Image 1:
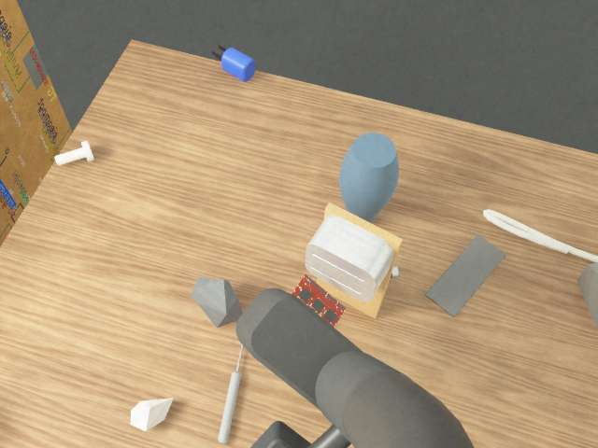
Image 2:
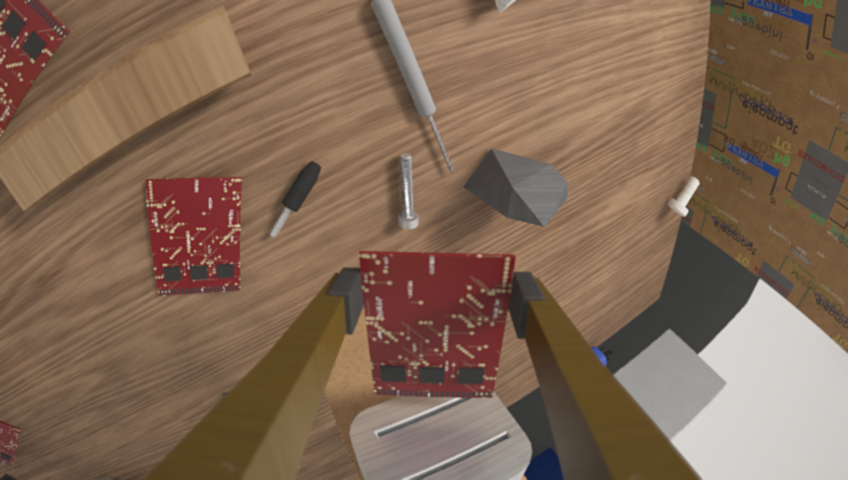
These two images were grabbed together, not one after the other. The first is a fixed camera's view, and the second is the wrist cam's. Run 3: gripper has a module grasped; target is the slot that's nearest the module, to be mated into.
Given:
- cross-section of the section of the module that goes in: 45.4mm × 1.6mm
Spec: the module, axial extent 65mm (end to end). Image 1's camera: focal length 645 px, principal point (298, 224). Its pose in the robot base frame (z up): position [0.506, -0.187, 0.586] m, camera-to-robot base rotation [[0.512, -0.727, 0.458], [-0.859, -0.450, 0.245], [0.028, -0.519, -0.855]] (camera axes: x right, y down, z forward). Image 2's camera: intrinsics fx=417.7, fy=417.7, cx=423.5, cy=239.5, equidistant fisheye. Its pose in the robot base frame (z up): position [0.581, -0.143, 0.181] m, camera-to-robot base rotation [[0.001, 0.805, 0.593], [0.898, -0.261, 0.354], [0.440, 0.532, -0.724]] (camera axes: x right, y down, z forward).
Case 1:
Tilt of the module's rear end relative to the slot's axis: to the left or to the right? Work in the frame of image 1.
left

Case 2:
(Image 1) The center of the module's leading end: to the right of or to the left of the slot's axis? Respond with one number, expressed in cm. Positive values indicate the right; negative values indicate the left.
-0.1

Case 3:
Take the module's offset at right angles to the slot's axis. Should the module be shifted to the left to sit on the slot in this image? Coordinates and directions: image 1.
No

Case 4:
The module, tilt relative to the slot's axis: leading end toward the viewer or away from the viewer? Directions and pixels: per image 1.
toward

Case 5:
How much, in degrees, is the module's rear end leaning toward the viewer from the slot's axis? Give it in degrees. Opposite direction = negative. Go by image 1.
-5

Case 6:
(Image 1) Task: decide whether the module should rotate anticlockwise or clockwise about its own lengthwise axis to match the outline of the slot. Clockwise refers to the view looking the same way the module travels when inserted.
anticlockwise

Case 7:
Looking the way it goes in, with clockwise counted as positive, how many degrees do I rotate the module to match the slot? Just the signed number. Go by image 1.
-28
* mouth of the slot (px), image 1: (335, 280)
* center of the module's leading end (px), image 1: (326, 291)
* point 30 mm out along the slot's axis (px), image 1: (317, 308)
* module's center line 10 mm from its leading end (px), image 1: (319, 301)
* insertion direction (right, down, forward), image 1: [0.51, -0.73, 0.46]
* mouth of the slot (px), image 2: (429, 413)
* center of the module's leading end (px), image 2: (433, 396)
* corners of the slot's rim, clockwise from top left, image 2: (376, 432), (476, 390), (479, 394), (378, 436)
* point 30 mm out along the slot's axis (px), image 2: (430, 371)
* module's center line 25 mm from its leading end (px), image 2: (434, 351)
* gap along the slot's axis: 1.3 cm
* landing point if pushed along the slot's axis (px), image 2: (432, 412)
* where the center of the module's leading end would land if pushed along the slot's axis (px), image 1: (333, 279)
